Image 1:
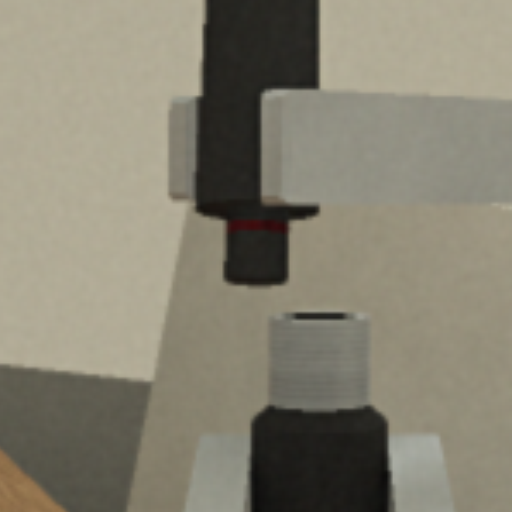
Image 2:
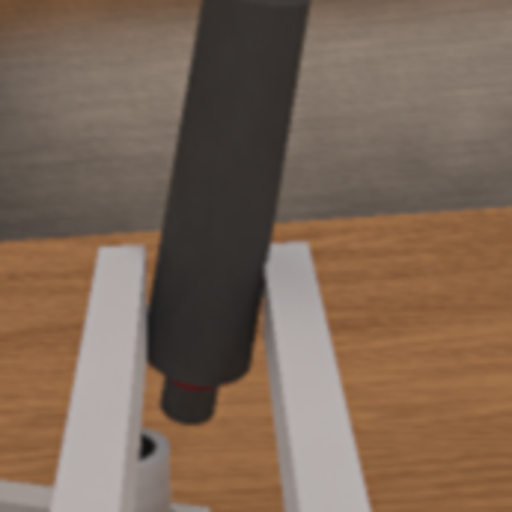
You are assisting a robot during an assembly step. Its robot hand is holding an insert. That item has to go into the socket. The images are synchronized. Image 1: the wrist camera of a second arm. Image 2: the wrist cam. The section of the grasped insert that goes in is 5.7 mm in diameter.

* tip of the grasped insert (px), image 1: (256, 282)
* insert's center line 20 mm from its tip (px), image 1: (260, 63)
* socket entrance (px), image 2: (125, 447)
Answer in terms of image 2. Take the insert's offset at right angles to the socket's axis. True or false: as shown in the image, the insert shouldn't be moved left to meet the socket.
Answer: False
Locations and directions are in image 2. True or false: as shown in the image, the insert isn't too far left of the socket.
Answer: True
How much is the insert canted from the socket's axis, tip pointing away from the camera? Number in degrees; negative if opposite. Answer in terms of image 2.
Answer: 8
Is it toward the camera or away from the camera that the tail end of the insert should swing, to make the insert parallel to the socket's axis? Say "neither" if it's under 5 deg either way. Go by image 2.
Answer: away
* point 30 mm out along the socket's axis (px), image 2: (116, 153)
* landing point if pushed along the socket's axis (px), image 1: (256, 311)
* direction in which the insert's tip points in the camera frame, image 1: [-0.01, 0.97, -0.24]
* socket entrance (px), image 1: (319, 316)
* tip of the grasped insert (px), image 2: (186, 409)
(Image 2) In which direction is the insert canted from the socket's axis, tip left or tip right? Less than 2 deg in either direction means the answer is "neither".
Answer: left
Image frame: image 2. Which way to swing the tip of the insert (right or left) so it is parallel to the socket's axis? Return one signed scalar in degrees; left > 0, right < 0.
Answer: -9
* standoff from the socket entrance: 3 mm
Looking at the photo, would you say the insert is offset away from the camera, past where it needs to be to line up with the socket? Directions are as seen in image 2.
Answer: Yes
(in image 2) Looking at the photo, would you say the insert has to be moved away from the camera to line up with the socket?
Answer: No
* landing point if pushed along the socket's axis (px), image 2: (187, 434)
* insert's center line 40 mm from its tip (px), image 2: (250, 36)
